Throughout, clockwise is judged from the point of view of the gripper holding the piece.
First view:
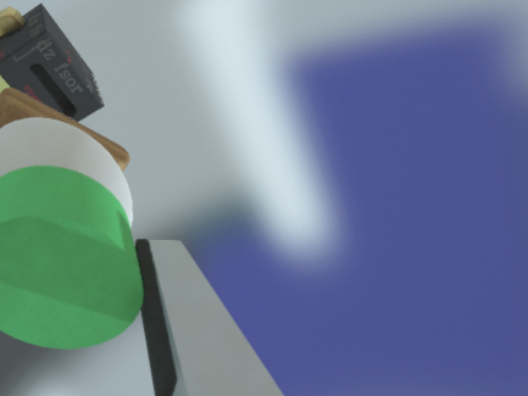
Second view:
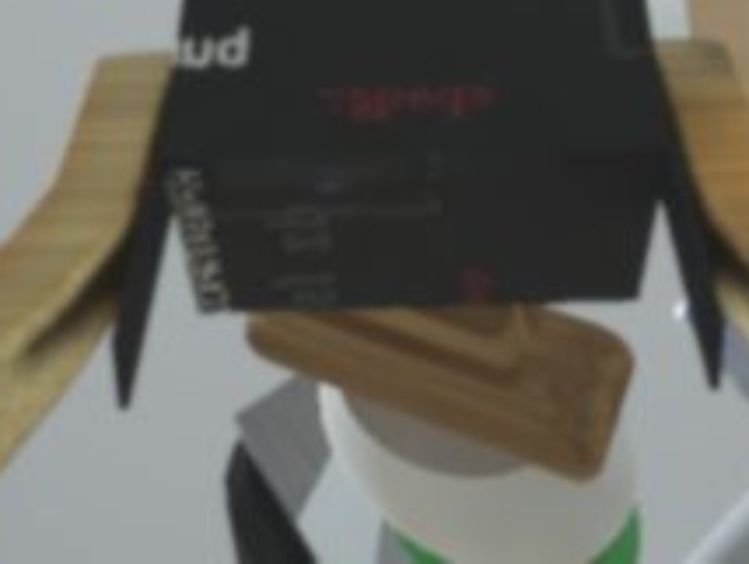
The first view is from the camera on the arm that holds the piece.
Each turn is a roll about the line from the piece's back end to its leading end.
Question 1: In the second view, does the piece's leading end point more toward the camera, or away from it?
toward
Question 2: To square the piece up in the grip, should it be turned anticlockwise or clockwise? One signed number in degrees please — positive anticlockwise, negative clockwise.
30
